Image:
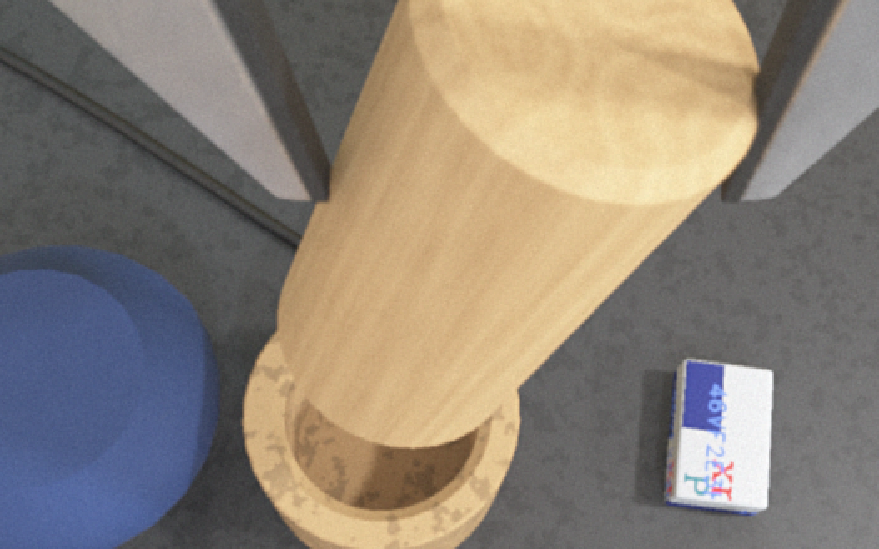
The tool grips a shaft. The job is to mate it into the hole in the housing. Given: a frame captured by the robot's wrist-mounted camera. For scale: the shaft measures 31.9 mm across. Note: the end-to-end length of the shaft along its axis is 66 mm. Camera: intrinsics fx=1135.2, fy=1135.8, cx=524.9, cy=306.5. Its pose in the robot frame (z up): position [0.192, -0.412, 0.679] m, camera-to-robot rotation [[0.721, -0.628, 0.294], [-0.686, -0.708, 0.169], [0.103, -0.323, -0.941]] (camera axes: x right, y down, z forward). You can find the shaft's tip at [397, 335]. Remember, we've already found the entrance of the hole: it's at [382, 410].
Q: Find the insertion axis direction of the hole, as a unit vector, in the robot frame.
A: [0.00, 0.00, -1.00]
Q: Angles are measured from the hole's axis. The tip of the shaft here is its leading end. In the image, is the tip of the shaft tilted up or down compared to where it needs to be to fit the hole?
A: down
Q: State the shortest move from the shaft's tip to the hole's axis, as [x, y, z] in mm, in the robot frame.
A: [-1.9, 1.8, 0.0]
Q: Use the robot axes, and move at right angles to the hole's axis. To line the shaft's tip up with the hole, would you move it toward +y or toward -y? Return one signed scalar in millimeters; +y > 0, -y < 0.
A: 2
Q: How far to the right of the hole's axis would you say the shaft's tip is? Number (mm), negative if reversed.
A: 3
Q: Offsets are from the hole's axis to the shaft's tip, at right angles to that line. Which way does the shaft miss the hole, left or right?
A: right
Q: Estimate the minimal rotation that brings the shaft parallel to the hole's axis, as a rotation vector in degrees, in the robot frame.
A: [-5, -15, 0]
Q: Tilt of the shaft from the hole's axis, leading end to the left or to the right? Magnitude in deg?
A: 14.7° left
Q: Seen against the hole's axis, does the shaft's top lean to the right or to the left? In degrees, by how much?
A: 14.7° right
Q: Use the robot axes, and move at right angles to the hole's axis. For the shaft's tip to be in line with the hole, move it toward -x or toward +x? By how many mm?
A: 2 mm -x
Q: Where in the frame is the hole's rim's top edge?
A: [386, 318]
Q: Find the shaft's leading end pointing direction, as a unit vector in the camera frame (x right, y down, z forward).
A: [-0.35, 0.41, 0.84]
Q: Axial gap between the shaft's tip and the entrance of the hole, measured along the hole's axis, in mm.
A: Hard to tell from nearly end-on: about 31 to 51 mm. A look from the side would settle it.
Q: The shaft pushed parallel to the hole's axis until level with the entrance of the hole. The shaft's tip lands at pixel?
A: [398, 411]
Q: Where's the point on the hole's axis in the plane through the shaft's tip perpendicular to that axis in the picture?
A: [378, 334]
